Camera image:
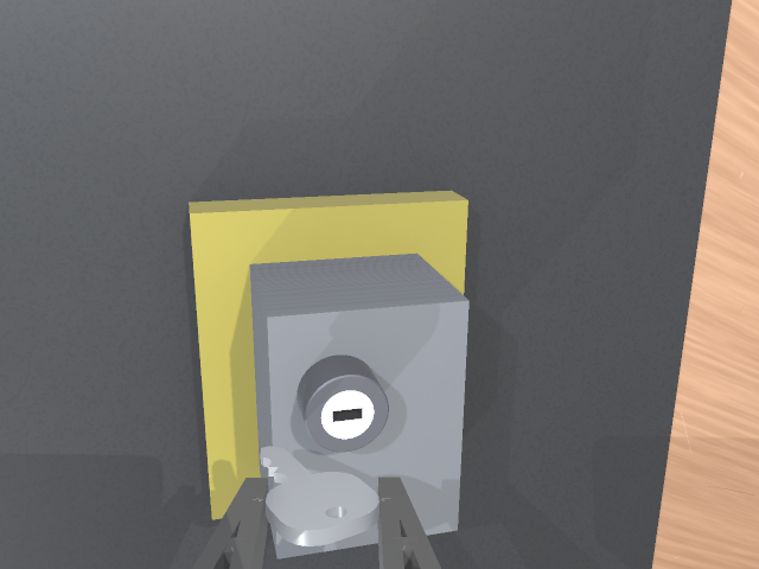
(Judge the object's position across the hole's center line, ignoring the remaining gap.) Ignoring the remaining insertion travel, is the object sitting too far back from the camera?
Yes.
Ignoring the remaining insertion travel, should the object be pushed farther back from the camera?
No.
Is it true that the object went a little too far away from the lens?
Yes
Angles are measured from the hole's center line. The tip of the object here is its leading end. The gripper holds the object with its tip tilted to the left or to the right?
The tip is tilted to the left.
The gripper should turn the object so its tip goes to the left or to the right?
So the tip goes to the right.
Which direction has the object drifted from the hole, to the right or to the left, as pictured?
It has drifted to the left.
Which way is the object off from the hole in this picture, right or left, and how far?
Left, 20.2 mm
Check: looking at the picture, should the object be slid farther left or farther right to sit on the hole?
Farther right
